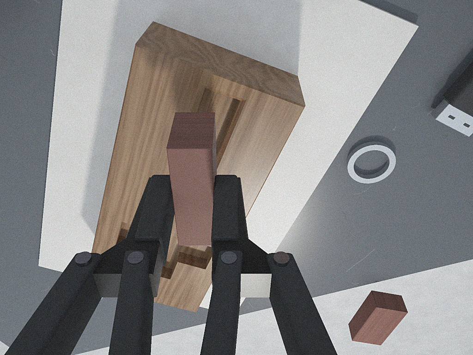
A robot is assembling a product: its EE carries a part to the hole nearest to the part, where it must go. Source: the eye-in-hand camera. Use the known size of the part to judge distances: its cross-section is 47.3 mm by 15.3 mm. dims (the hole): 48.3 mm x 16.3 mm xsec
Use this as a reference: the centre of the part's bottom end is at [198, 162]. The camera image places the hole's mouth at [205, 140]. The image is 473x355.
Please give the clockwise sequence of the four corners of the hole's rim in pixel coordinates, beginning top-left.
[204, 89], [240, 102], [206, 184], [175, 174]
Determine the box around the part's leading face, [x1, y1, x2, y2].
[175, 111, 217, 204]
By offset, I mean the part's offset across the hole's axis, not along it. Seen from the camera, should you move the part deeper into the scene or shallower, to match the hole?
Deeper
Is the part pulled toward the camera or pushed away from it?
pulled
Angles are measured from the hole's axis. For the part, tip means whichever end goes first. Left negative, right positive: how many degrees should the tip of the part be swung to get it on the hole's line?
2°
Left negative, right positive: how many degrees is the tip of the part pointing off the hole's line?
-2°
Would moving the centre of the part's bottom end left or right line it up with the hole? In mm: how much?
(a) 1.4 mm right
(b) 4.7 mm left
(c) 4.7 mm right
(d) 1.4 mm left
a
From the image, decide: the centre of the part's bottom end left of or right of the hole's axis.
Left
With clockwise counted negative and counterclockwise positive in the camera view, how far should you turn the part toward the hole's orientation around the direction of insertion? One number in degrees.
-20°
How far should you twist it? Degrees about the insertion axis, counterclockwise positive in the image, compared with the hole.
-20
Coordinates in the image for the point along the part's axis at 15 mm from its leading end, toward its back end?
[195, 184]
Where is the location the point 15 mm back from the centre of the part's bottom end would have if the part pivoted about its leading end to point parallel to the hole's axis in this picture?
[194, 183]
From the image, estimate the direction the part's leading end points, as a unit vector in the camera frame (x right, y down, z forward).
[0.00, -0.60, 0.80]
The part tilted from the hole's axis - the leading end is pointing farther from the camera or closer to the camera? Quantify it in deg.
0 deg
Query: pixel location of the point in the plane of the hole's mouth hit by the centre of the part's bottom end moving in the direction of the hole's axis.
[203, 137]
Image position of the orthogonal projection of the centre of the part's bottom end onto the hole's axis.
[201, 165]
